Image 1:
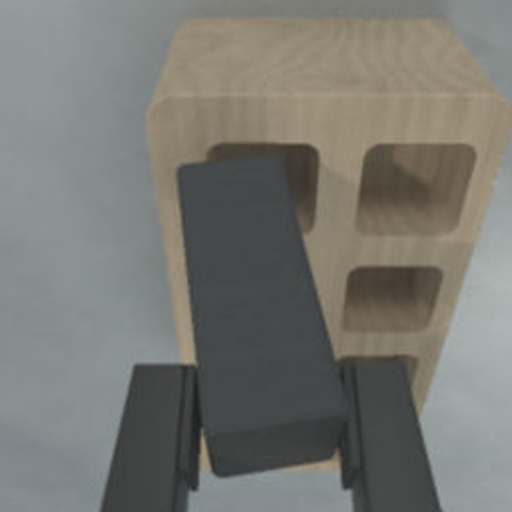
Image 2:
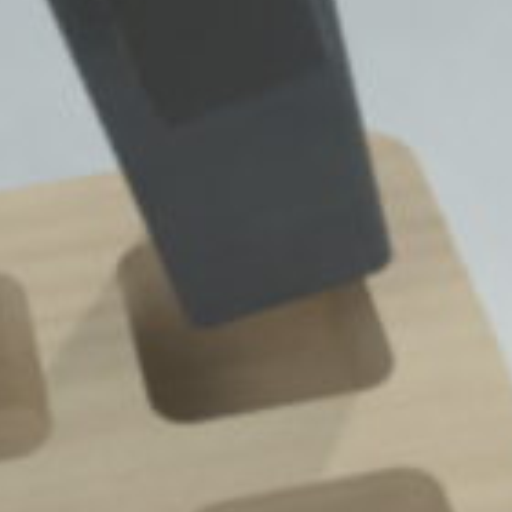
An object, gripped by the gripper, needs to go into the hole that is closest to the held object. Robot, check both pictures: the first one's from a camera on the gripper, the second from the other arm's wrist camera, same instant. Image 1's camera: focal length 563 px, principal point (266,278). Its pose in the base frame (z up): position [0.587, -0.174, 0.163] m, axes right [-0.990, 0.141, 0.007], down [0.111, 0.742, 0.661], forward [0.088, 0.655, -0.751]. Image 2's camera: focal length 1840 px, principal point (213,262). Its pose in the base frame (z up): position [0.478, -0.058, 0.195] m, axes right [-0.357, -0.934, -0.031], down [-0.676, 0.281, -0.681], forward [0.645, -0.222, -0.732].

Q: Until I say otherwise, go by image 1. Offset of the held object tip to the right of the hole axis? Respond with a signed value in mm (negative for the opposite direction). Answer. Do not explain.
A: -7.3
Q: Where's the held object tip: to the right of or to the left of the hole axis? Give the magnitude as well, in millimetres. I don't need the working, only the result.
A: 7.3 mm left
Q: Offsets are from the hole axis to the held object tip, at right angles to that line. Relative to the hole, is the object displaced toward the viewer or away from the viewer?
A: Toward the viewer
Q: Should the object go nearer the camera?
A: No
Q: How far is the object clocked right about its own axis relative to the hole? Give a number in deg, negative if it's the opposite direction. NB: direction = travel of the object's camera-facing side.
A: -1
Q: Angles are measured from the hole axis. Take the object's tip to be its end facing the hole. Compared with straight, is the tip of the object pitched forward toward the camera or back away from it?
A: The tip is pitched forward toward the camera.
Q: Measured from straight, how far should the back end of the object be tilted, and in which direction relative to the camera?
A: 12°, toward the camera
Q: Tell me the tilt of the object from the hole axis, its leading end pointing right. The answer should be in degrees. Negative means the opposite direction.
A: -10
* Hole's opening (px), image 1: (263,192)
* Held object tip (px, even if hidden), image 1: (230,194)
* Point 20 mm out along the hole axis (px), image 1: (263,244)
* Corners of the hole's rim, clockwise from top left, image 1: (204,142), (321,143), (314,236), (211,236)
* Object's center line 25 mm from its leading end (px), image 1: (247,284)
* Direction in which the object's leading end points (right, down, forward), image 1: [-0.17, -0.79, 0.59]
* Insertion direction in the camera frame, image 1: [-0.01, -0.66, 0.75]
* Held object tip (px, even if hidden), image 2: (266,218)
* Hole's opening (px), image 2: (251,313)
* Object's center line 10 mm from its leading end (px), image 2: (249,166)
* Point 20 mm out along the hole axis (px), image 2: (248,177)
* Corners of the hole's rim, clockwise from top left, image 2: (109,249), (338,207), (404,383), (155,431)
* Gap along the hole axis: 6.3 mm
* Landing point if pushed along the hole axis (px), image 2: (267,259)
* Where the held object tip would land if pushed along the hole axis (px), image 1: (231,179)
